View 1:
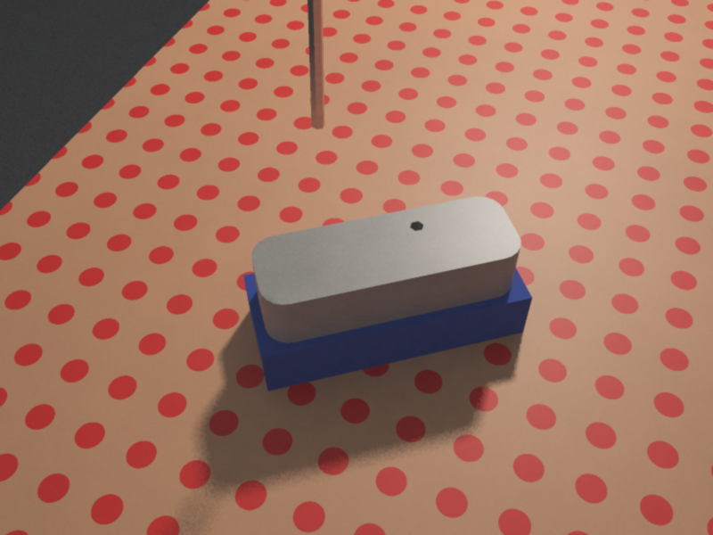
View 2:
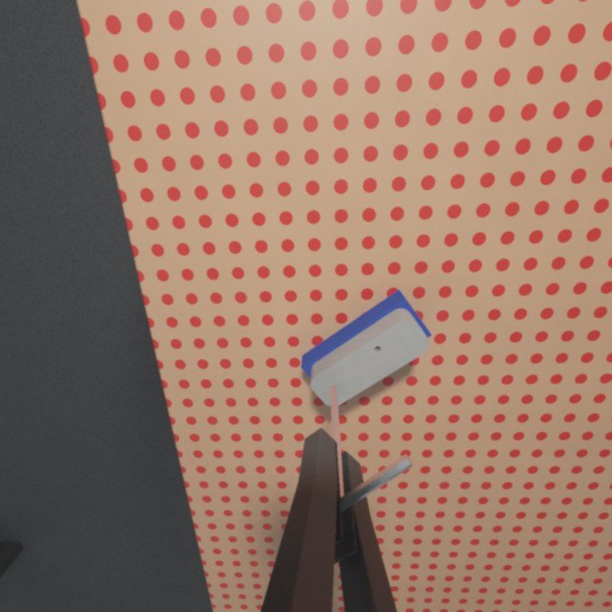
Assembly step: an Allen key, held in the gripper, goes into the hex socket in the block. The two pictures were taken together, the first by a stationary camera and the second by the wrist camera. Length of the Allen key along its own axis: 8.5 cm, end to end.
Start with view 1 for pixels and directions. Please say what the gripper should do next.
Swing the Allen key's back end 5° nearer to the camera, pivoting on its tip. Roll it 4° clockwise, as seen from its back end. Shift the Allen key 29.9 mm to the right and 5.0 mm nearer to the camera. Then slide it straight in.

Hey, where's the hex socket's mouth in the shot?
(416, 226)

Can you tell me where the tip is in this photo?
(318, 126)

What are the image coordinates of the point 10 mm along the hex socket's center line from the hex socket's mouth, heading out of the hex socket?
(418, 203)

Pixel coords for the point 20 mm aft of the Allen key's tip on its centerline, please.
(316, 62)

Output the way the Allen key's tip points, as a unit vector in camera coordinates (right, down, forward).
[-0.01, 0.73, 0.68]

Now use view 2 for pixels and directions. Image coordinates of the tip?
(333, 387)

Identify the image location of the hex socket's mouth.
(377, 349)

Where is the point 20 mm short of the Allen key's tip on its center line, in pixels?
(334, 406)

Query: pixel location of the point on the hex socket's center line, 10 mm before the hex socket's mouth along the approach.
(380, 356)

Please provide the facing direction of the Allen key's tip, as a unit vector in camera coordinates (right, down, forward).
[0.06, -0.28, 0.96]

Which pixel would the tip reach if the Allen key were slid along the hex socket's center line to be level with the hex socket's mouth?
(331, 357)

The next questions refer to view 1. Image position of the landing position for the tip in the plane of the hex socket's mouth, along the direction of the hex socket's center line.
(323, 214)
